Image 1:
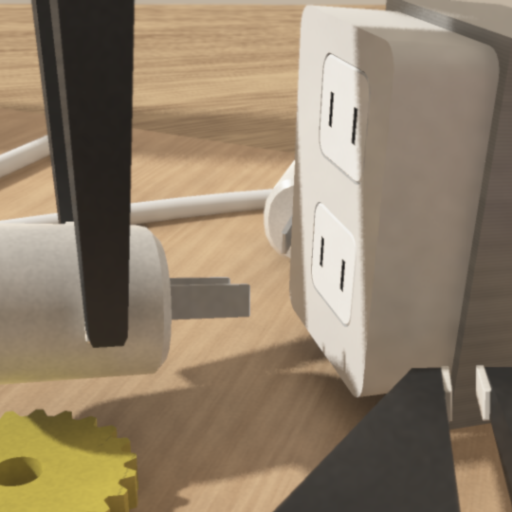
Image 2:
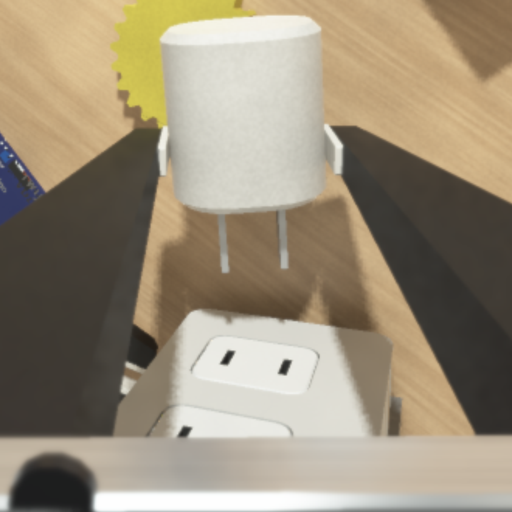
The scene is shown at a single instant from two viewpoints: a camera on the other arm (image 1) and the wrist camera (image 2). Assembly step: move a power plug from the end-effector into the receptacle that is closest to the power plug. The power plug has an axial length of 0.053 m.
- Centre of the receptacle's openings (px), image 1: (331, 263)
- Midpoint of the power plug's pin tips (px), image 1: (239, 296)
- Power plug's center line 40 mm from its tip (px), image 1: (19, 301)
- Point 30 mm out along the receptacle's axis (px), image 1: (186, 272)
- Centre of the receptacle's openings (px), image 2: (256, 362)
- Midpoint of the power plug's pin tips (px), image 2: (254, 265)
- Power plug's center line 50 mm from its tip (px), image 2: (240, 37)
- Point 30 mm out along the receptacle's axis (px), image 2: (258, 229)
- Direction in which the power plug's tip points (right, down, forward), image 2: [0.08, 0.97, 0.25]
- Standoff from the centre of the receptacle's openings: 20 mm
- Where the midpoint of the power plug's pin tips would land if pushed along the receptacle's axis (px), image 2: (252, 350)
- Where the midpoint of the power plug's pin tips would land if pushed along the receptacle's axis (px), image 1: (333, 288)

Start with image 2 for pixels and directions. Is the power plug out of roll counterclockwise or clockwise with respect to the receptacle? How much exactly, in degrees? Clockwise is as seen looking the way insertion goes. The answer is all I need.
Counterclockwise, 18°

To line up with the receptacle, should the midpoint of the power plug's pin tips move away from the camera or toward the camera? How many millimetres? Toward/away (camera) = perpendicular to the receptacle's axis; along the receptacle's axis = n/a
Toward, 5 mm

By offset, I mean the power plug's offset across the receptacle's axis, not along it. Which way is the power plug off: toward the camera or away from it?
Away from the camera, 5 mm.

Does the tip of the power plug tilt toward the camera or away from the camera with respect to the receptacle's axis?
Away

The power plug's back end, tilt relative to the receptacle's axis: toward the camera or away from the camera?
Toward
